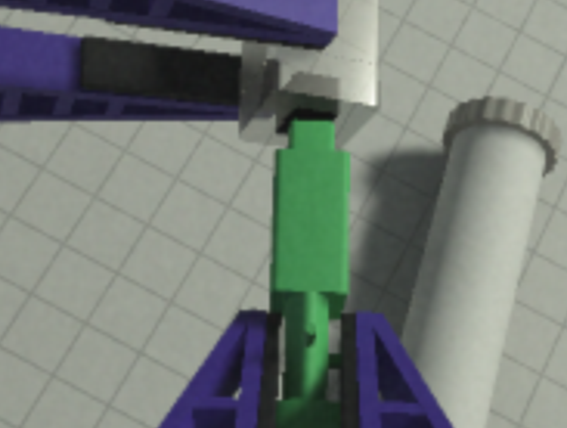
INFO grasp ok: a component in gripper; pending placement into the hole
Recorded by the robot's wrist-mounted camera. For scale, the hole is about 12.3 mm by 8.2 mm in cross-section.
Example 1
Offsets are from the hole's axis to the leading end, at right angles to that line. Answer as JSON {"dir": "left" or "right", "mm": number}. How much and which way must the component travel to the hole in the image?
{"dir": "left", "mm": 1}
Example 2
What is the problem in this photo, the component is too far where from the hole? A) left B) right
B
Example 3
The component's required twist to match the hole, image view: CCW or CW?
CW
